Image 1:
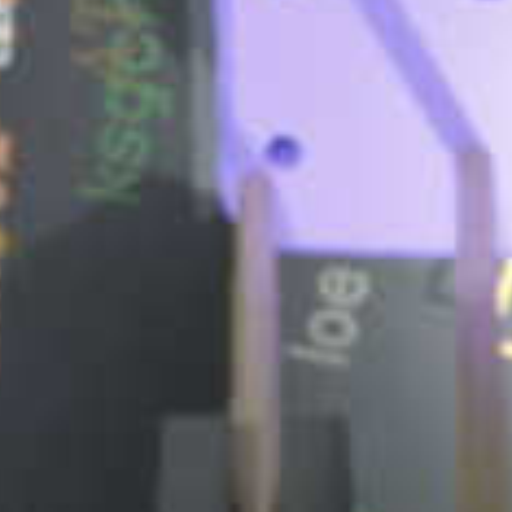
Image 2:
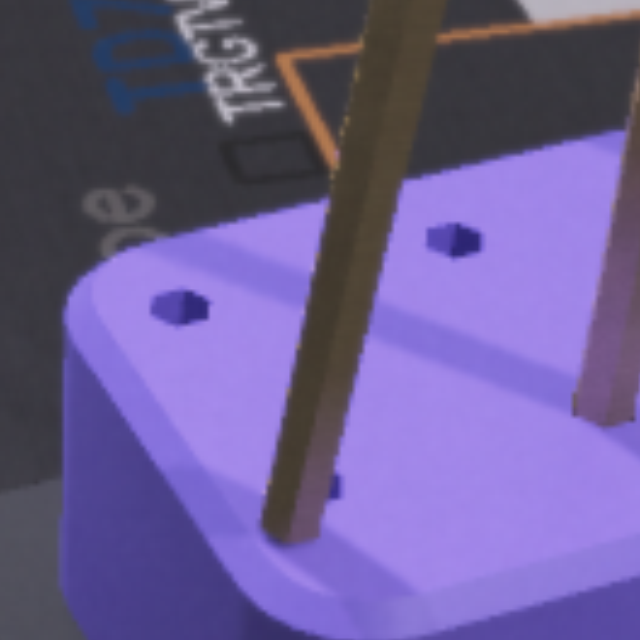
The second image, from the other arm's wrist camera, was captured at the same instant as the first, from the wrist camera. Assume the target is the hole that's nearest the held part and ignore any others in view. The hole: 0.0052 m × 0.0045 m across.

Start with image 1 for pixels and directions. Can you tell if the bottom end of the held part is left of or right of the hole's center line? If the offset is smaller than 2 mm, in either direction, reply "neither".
Left

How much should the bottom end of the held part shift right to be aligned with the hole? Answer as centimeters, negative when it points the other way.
+0.3

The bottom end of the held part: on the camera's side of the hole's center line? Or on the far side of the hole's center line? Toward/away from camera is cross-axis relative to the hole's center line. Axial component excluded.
Far side

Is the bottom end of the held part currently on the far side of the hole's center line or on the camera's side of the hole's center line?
Far side

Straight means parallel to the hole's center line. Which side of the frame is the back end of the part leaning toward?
Right

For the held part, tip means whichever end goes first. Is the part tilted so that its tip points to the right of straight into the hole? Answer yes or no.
no

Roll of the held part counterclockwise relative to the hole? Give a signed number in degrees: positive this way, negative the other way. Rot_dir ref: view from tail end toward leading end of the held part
0
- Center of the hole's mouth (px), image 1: [283, 152]
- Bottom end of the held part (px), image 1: [255, 181]
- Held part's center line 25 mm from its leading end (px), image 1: [255, 293]
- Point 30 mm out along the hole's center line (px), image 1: [263, 280]
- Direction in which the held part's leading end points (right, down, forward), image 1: [0.00, -0.68, 0.73]
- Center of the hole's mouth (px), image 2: [310, 484]
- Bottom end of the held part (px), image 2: [289, 525]
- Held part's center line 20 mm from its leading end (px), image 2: [342, 290]
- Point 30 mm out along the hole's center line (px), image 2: [349, 116]
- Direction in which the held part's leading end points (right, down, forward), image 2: [-0.06, 0.69, 0.73]
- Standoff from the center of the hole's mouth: 0.0 cm
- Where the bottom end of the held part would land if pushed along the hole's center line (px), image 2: [288, 529]
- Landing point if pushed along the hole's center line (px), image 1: [256, 179]

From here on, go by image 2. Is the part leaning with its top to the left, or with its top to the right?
Top to the right

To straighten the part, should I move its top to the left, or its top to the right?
Top to the left
